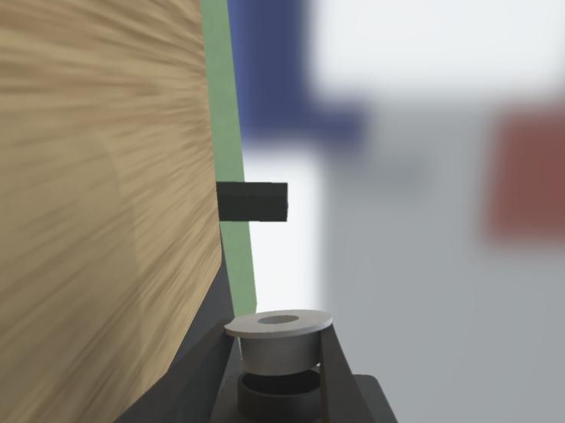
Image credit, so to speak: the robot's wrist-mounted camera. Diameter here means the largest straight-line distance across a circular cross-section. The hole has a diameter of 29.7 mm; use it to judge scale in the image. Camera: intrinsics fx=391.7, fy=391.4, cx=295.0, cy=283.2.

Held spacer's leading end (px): (281, 361)
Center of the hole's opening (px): (283, 378)
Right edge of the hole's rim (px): (323, 378)
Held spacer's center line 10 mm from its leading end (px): (279, 335)
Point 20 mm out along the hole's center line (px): (283, 325)
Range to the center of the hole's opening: 14.7 cm
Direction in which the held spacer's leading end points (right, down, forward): [0.08, 0.99, 0.11]
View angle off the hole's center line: 69.3°
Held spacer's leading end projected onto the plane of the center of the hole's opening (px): (281, 374)

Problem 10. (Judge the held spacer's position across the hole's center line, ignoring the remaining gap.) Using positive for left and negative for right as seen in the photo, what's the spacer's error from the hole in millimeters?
+1 mm

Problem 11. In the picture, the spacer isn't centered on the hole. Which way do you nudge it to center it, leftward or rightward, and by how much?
Rightward, 1 mm

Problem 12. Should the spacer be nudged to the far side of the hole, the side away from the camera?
No

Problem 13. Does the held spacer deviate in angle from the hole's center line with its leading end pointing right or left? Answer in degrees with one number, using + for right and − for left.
+5.3

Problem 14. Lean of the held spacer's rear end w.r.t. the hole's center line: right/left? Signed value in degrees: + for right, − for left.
-5.3
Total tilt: 5.3°
